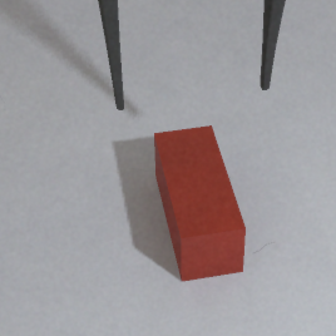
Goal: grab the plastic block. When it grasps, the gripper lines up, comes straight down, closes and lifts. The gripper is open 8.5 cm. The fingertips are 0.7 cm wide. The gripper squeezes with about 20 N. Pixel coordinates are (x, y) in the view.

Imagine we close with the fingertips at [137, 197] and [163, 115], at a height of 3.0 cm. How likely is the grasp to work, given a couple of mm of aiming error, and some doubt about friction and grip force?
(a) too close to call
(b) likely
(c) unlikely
c
